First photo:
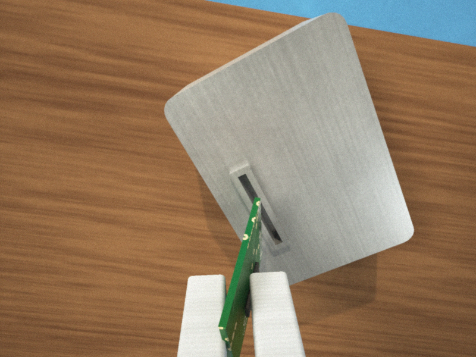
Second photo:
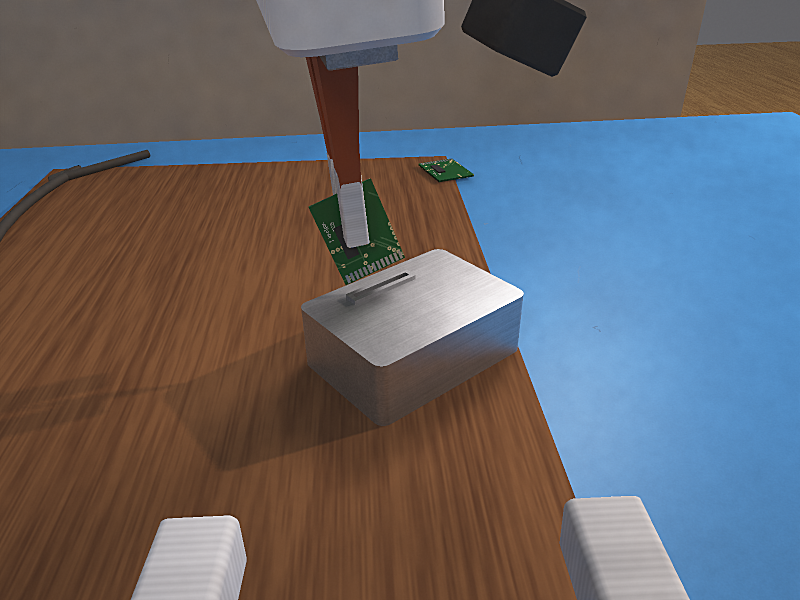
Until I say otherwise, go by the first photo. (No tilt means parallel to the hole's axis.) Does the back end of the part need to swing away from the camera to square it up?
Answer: No

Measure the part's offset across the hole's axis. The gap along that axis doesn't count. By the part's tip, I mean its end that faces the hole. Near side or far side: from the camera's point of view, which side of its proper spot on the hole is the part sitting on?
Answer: Far side

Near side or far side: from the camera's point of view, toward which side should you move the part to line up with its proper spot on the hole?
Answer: Near side

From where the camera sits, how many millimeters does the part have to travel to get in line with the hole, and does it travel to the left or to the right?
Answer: 1 mm, to the right

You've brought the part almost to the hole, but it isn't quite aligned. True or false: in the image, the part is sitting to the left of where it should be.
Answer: True

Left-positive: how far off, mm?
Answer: 1 mm

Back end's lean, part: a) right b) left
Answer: b

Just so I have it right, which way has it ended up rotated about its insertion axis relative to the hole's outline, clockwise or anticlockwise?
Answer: Clockwise

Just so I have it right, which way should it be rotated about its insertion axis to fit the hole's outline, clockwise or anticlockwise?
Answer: Anticlockwise
